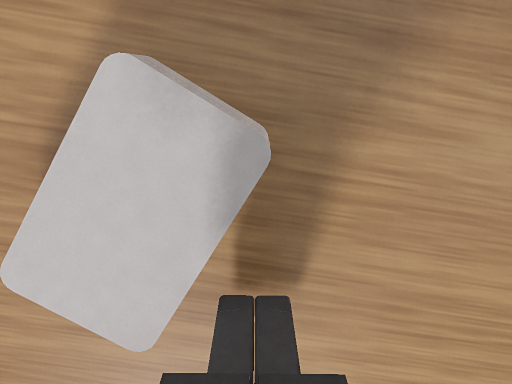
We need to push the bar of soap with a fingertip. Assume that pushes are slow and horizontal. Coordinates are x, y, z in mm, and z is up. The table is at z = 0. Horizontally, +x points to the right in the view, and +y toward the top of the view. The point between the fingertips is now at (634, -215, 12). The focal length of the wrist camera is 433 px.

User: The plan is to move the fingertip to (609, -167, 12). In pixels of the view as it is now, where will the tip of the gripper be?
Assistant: (180, 197)

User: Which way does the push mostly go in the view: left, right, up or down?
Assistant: up

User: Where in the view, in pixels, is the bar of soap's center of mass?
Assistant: (140, 204)

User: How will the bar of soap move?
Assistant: It slides, and turns counterclockwise by about 20° (seen from above).

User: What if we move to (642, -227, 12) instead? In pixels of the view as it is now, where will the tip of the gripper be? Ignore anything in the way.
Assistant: (276, 350)

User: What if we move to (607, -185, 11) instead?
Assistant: (178, 246)
